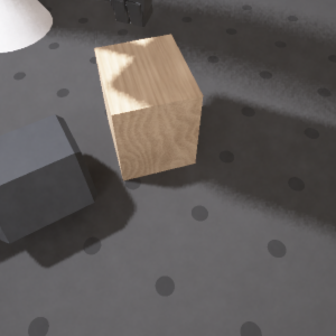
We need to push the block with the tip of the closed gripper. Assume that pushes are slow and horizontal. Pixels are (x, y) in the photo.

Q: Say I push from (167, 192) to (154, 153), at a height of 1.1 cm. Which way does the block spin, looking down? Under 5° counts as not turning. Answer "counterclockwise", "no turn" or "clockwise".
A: no turn
